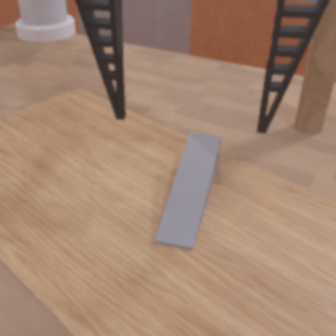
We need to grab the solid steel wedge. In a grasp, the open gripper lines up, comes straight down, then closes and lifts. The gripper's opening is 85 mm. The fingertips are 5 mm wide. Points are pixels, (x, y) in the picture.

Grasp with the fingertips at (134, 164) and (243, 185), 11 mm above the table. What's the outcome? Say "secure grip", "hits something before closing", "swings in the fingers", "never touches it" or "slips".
secure grip
